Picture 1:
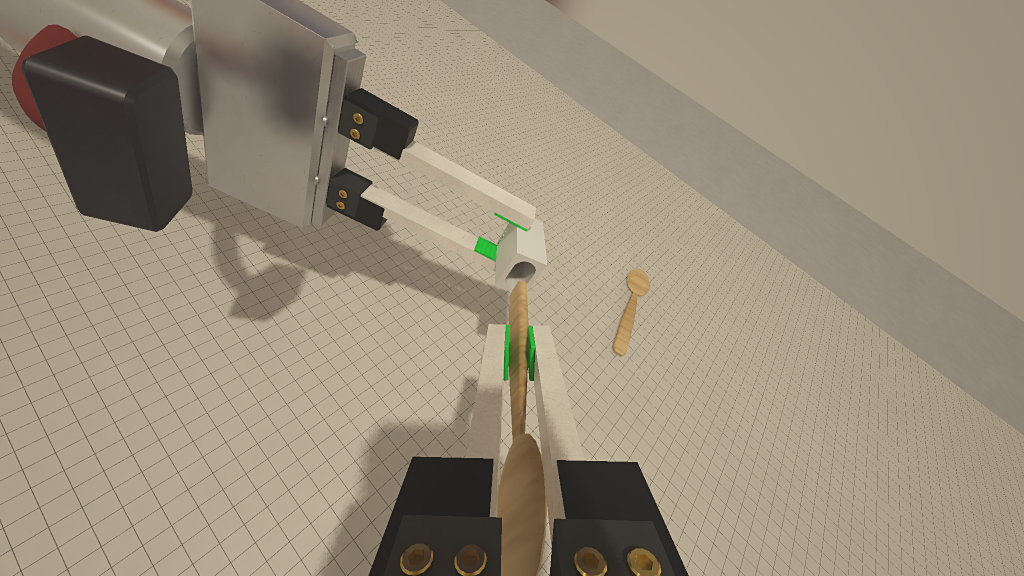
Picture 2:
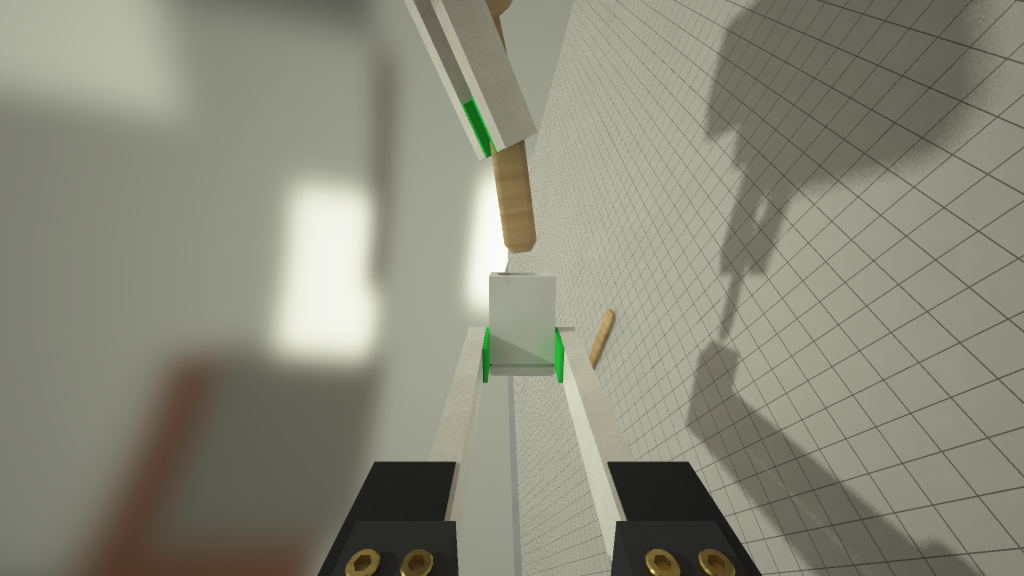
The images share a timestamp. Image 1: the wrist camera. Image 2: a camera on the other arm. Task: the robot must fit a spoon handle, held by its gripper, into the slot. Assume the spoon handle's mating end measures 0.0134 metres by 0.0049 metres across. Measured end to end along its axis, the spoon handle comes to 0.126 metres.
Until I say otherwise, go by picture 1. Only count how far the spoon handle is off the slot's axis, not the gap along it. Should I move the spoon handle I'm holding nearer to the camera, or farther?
I should move it farther.

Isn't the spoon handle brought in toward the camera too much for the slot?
Yes

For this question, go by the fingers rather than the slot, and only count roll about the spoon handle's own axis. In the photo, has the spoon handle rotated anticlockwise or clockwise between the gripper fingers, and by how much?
It has rotated 26° clockwise between the fingers.

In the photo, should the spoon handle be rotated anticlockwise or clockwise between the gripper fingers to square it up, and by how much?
It should be rotated 26° anticlockwise between the fingers.

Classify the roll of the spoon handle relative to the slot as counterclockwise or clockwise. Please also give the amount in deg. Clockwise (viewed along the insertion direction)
0 deg

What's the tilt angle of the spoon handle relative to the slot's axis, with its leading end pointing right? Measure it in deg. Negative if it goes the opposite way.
0

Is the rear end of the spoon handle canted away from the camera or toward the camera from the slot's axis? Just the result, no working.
toward

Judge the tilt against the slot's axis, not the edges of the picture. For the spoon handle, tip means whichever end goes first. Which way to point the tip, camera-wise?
Toward the camera.

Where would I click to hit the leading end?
(518, 286)

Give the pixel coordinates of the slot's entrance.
(520, 275)

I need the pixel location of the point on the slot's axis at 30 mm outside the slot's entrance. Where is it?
(520, 317)

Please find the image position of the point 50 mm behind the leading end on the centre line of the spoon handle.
(518, 357)

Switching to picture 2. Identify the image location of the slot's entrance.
(521, 273)

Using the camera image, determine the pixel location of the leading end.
(521, 252)

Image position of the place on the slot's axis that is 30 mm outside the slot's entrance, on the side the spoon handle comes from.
(522, 200)

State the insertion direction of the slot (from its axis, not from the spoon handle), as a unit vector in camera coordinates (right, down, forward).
[0.00, 0.99, 0.14]

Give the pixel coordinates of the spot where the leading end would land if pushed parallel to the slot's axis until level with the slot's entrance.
(521, 274)

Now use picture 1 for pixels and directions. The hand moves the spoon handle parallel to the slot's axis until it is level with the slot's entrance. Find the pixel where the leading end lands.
(517, 274)
